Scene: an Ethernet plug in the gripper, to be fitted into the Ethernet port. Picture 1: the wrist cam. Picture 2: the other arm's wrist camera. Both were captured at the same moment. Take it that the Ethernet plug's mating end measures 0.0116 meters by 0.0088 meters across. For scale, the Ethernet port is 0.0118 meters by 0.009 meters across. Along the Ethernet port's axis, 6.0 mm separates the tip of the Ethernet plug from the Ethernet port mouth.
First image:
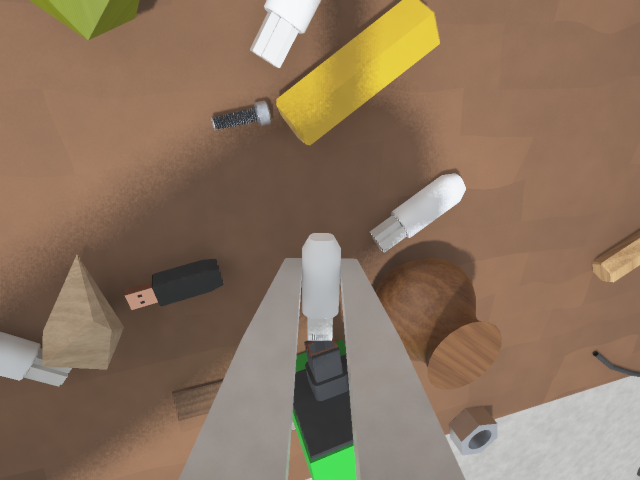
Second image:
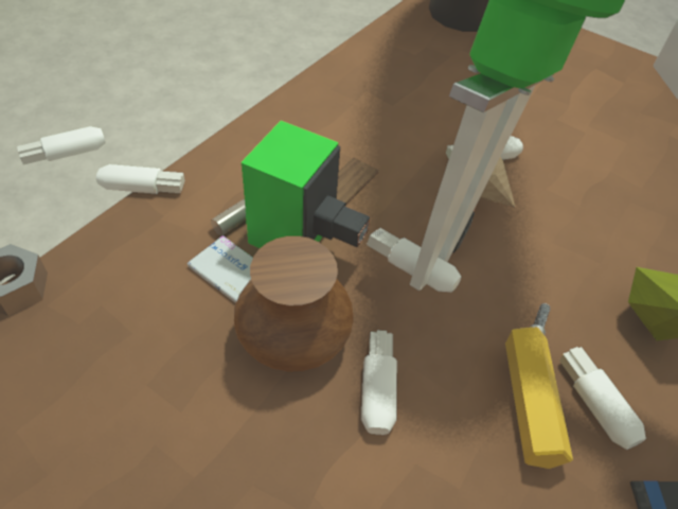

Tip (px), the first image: [319, 336]
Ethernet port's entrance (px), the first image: [321, 345]
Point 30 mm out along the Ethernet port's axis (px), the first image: [312, 296]
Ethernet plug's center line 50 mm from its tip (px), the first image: [321, 243]
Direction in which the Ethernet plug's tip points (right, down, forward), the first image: [-0.02, 0.88, 0.47]
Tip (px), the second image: [373, 236]
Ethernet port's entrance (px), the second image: [363, 232]
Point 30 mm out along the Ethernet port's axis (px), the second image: [412, 252]
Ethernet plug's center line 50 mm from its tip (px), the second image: [450, 281]
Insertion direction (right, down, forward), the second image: [-0.89, -0.39, 0.25]
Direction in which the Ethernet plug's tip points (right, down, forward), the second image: [-0.80, -0.49, 0.34]
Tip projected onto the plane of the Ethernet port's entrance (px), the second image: [363, 232]
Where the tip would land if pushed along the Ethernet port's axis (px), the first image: [321, 345]
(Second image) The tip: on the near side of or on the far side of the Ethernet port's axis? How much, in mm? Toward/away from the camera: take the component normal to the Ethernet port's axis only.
0 mm
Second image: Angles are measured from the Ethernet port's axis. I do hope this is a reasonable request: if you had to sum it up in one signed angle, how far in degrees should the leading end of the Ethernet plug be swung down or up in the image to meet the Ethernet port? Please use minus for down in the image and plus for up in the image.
-7.1°
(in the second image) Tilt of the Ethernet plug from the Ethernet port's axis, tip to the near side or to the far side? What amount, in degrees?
Far side, 5.9°
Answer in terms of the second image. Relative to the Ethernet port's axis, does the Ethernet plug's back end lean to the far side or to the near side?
Near side
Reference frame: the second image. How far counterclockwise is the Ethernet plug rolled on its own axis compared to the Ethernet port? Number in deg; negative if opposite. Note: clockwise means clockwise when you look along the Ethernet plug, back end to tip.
-18.4
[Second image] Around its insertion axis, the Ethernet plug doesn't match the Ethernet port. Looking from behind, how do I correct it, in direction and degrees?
Counter-clockwise by 18.4°
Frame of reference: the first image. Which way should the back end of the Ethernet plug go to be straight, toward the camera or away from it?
Toward the camera, by 1.9°.
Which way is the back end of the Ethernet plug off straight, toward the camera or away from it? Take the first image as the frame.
Away from the camera, by 1.9°.
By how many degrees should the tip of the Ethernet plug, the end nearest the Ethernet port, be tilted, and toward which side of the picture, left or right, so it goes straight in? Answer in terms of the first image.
9.0° to the right
